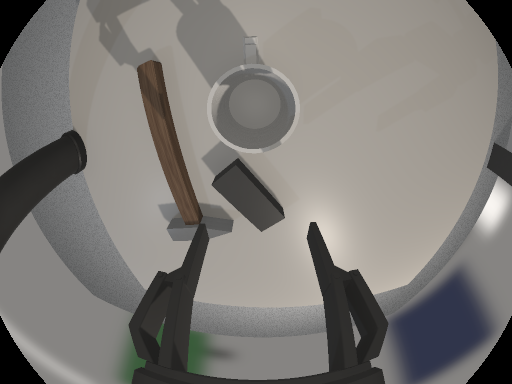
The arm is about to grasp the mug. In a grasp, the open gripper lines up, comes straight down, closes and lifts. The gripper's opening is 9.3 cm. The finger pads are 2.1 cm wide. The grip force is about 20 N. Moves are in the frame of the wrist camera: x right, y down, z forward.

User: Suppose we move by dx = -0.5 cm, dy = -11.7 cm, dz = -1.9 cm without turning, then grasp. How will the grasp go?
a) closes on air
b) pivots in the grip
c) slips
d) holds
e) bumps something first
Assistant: d

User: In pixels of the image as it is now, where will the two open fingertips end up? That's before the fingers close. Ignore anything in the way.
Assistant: (199, 101) and (304, 98)

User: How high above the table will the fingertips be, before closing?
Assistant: 6.9 cm
